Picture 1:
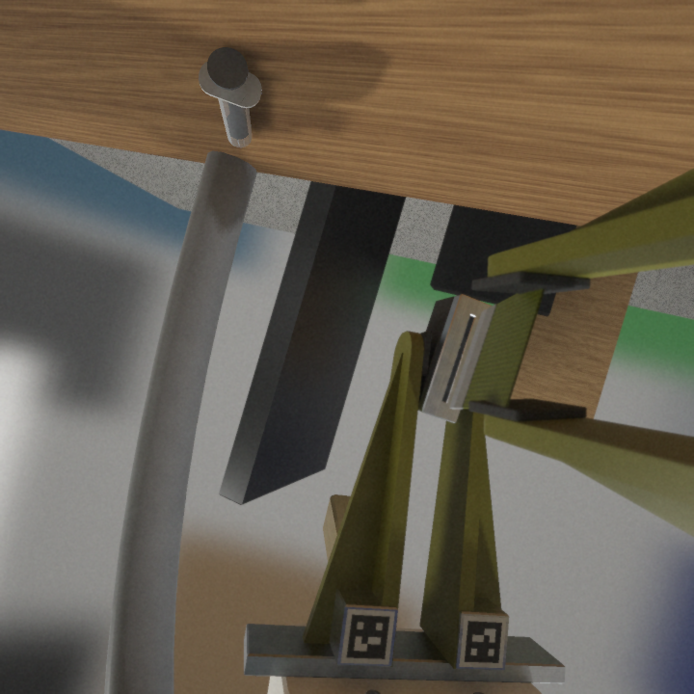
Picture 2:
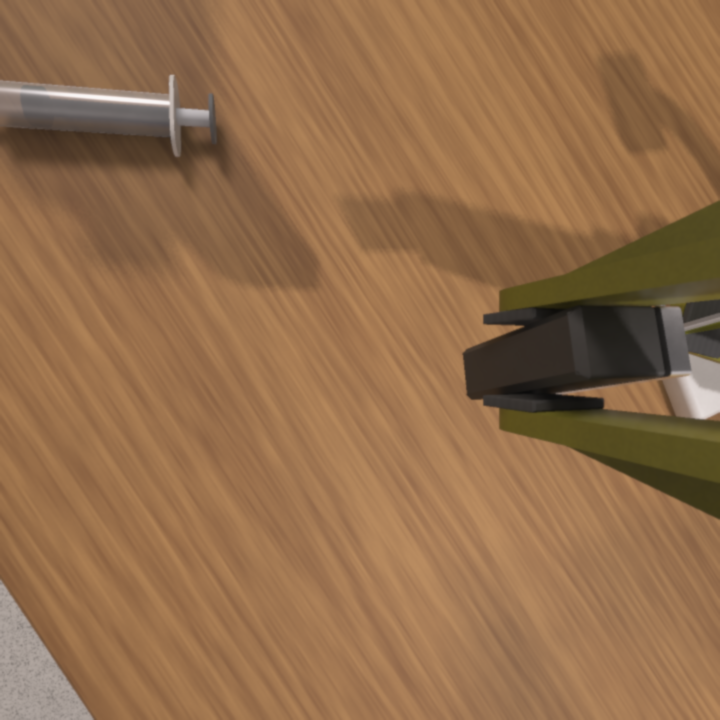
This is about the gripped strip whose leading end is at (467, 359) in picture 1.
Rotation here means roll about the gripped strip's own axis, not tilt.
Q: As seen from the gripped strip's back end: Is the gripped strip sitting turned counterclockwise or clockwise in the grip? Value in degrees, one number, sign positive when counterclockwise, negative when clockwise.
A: -21
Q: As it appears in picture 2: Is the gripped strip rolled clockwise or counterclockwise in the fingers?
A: Counterclockwise
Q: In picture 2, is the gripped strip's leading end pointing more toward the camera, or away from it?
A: Toward
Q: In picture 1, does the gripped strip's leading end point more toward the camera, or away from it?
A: Away
